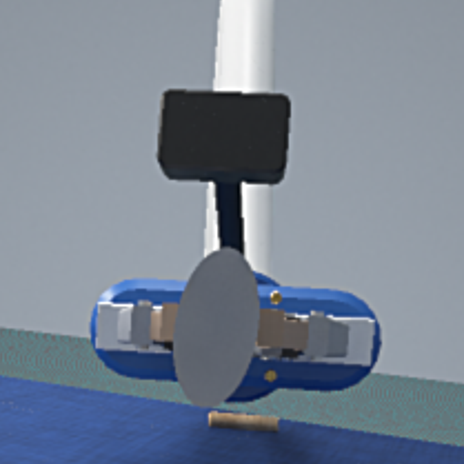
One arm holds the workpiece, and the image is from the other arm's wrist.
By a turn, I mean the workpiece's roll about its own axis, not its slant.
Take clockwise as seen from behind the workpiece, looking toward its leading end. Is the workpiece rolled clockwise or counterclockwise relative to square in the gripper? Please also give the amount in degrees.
counterclockwise, 6°
